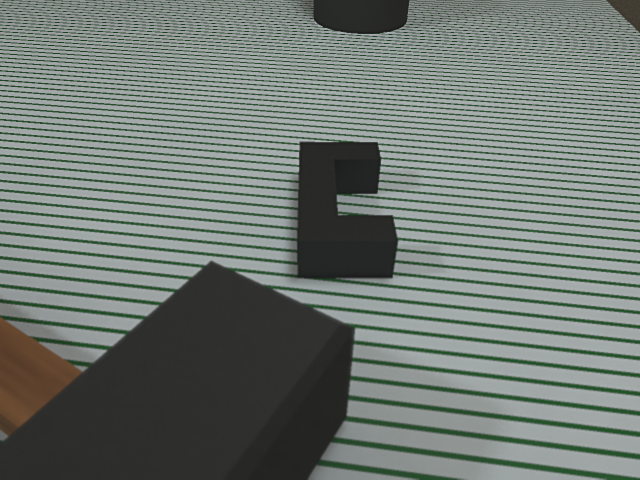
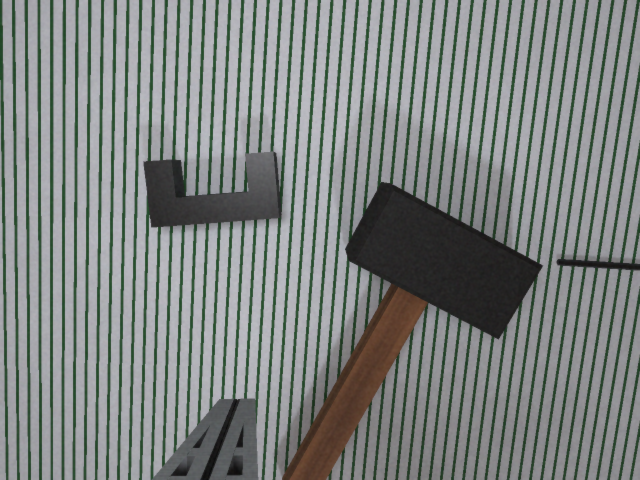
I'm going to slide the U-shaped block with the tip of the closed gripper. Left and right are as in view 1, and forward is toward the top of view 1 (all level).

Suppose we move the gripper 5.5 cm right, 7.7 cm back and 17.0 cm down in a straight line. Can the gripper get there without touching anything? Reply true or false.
false
